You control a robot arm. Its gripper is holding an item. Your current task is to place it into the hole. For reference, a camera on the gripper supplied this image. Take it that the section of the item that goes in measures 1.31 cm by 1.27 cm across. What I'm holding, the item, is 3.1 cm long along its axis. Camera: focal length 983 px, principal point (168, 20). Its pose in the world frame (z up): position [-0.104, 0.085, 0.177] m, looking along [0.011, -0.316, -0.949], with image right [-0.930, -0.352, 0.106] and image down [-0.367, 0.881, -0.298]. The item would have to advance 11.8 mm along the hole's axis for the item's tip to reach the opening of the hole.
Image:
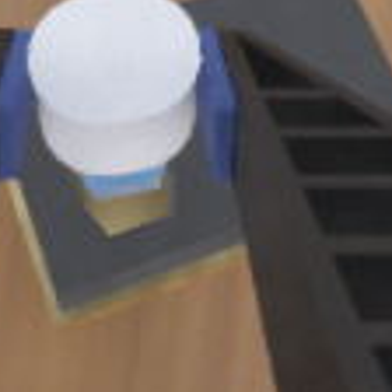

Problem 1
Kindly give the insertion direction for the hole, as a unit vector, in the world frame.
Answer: [-0.08, 0.10, -0.99]
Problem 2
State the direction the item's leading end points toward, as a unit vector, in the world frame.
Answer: [-0.14, 0.14, -0.98]
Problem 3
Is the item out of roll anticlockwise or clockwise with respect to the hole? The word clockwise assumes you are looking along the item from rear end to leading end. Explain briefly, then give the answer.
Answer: Across its leading end, its midline runs from (73, 159) to (166, 143)
Matched to the hole, that would run from (75, 167) to (163, 135)
So it's rolled about 10° clockwise
Answer: clockwise
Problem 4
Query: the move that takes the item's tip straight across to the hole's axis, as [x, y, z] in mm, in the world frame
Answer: [-1.4, 1.1, 0.2]
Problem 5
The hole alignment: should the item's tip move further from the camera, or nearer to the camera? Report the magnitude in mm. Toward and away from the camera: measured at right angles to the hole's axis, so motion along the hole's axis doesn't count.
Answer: nearer, 1.5 mm
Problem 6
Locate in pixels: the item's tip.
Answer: (120, 151)
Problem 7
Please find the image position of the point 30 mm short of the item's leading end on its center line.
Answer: (114, 59)
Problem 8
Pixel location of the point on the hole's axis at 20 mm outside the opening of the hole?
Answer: (127, 144)
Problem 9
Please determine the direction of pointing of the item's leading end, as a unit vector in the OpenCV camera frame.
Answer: [-0.02, 0.47, 0.88]
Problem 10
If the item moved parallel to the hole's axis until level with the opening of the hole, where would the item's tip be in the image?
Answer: (118, 174)
